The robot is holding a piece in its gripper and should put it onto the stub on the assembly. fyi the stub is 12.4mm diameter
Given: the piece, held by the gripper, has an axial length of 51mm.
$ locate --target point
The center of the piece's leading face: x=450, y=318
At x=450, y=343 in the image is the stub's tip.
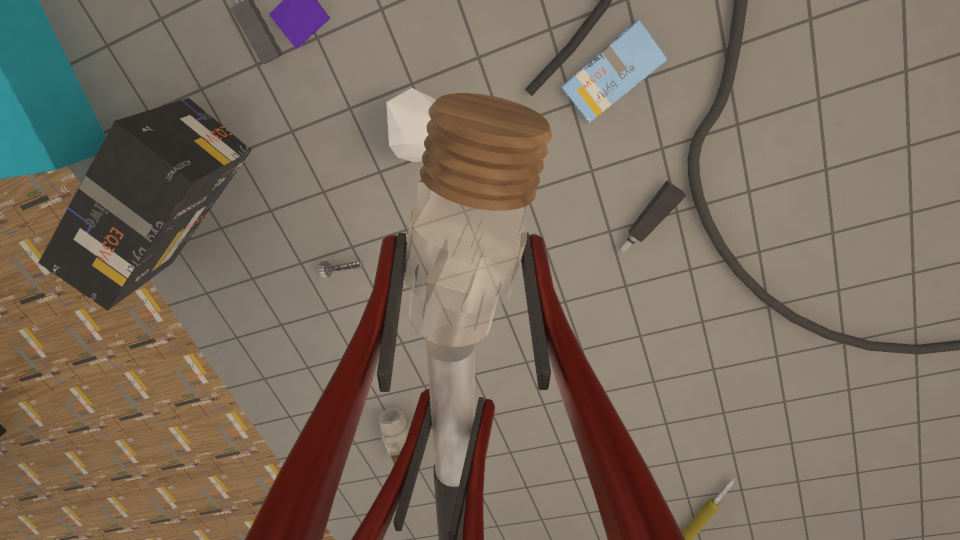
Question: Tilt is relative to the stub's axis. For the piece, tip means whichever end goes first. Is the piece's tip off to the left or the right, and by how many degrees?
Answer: The left, 10°

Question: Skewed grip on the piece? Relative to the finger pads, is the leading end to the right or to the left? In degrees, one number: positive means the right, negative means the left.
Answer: -10

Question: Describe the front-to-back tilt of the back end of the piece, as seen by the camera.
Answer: Leaning away from the camera

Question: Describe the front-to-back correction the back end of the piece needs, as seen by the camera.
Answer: Leaning toward the camera

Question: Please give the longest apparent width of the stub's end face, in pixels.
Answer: 49

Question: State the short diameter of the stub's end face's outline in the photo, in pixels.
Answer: 37

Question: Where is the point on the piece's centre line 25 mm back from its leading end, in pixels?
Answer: x=468, y=230

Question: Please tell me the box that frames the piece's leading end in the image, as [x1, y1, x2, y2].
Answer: [408, 293, 490, 347]

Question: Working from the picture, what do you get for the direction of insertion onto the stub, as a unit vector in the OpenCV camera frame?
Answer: [-0.01, 0.76, 0.64]

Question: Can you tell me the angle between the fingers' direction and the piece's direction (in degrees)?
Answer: 95

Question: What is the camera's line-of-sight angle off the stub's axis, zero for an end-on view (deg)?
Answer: 42

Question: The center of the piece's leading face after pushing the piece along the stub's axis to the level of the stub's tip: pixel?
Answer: x=450, y=343

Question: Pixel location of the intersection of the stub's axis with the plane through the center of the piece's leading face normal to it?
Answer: x=450, y=318
